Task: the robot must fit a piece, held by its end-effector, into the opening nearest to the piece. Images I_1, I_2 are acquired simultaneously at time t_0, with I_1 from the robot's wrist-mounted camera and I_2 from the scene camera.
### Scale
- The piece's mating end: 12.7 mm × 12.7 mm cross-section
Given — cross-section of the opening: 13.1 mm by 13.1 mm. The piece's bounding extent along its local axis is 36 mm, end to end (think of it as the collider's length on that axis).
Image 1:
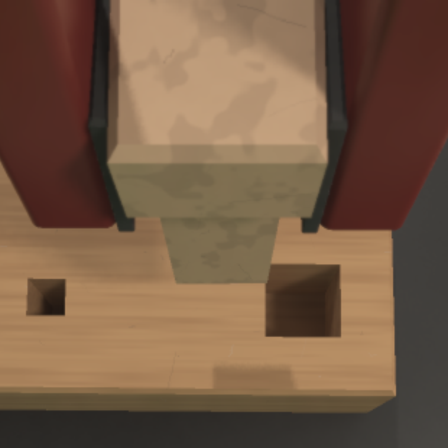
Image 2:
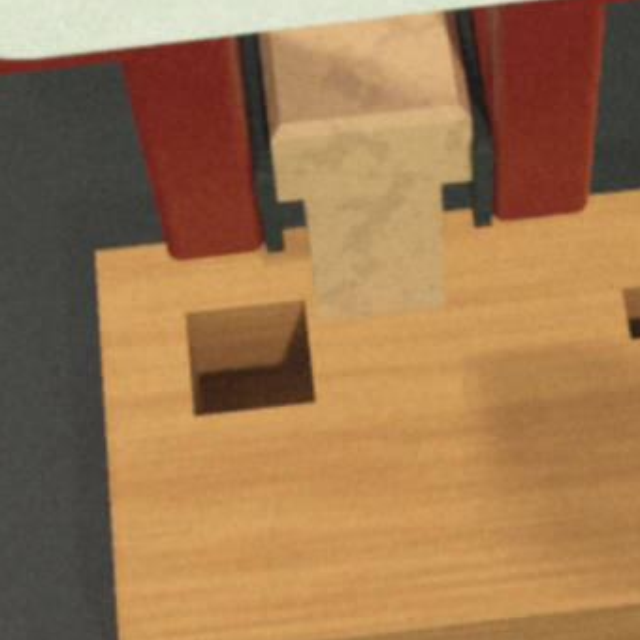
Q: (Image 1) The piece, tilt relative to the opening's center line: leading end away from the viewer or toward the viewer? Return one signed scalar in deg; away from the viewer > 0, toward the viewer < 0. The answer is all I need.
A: 0.7

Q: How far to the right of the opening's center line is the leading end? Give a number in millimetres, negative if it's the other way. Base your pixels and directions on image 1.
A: -14.3

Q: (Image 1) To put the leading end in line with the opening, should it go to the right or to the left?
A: Right

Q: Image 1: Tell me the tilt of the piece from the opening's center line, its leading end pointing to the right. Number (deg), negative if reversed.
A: 0.6
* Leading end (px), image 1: (221, 239)
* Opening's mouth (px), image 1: (303, 300)
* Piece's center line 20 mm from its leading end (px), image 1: (219, 159)
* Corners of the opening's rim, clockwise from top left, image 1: (265, 263), (340, 264), (341, 337), (265, 336)
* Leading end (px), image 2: (374, 262)
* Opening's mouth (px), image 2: (249, 357)
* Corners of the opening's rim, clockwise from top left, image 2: (185, 312), (304, 299), (315, 402), (193, 416)
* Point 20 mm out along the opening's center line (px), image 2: (232, 256)
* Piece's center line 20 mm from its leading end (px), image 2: (366, 145)
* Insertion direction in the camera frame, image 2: [0.03, 0.50, 0.86]
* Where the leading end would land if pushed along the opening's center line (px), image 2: (382, 358)
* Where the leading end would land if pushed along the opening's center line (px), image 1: (221, 288)
